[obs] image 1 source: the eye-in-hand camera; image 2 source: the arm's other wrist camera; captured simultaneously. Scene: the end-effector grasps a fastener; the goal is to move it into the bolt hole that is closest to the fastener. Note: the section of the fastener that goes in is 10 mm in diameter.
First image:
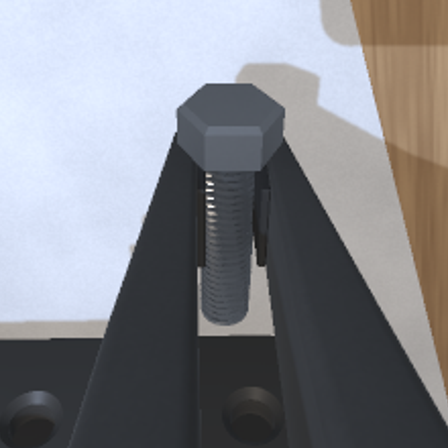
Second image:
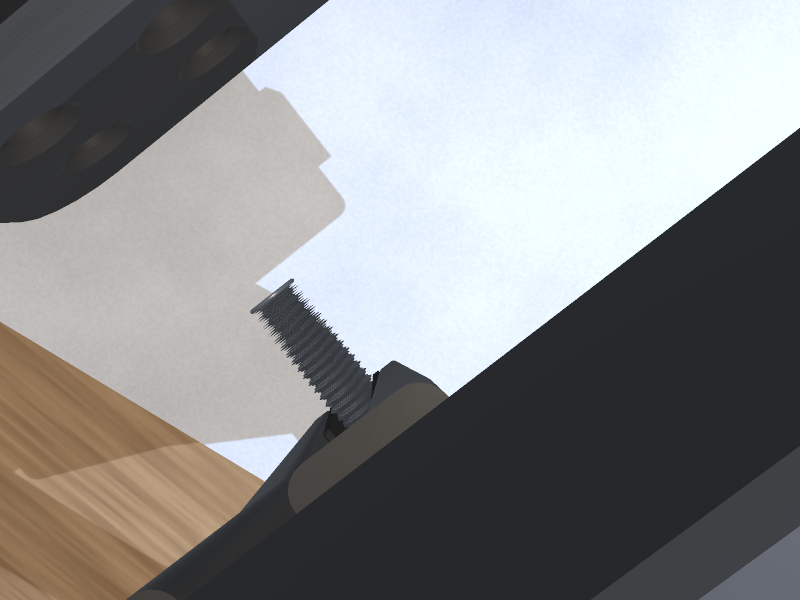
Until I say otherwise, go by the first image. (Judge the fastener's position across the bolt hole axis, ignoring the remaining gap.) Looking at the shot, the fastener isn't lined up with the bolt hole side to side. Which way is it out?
Left
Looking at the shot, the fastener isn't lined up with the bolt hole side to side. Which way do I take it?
Right
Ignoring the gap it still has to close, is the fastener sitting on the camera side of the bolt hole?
Yes
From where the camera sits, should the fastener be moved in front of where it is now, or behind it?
behind
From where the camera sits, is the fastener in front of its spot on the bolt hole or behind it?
in front
